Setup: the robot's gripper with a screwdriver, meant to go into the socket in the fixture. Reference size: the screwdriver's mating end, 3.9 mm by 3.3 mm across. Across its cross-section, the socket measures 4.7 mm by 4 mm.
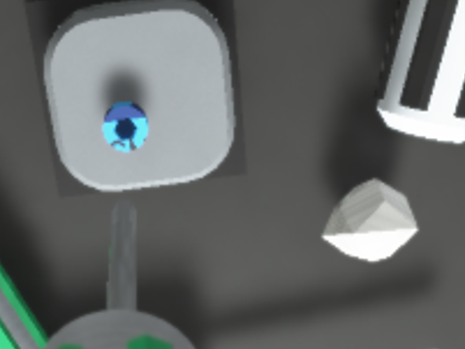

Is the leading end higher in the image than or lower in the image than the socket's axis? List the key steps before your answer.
Leading end at [124, 209], socket at [125, 128]
Gap along the axis ≈ 43.3 mm
Pushed straight in, it lands at [127, 143]
Its miss has a component of 14.2 px down in the image
Scale that way ≈ 4.95 px/mm
Offset = 14.2 / 4.95 = 2.9 mm
Answer: Lower
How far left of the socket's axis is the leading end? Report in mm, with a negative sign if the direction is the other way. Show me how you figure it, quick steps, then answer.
Leading end at [124, 209], socket at [125, 128]
Gap along the axis ≈ 43.3 mm
Pushed straight in, it lands at [127, 143]
Its miss has a component of 1.3 px right
Scale that way ≈ 4.92 px/mm
Offset = 1.3 / 4.92 = 0.3 mm
Answer: -0.3
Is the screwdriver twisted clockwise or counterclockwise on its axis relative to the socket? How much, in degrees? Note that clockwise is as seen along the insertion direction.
Hard to tell from this view: probably between 19 degrees clockwise and 10 degrees counterclockwise. I'd look again from closer, or from another side.
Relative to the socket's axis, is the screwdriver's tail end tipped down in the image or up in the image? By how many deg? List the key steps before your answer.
Leading end at [124, 209]
30 mm back along its center line: [122, 284]
If it were straight, that would be at [121, 279]
The difference has a component of 4.2 px down in the image
At about 6.91 px/mm, that's 4.2 / 6.91 = 0.6 mm
Its tail end leans asin(0.6 / 30) = 1° that way, so its leading end points up in the image
Answer: 1 degree down
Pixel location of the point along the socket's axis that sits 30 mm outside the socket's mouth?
[123, 169]
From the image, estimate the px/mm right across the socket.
4.9
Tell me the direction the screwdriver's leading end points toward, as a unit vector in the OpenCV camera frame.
[-0.02, -0.50, 0.87]
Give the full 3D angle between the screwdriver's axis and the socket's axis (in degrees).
1
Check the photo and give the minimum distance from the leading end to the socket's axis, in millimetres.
2.9
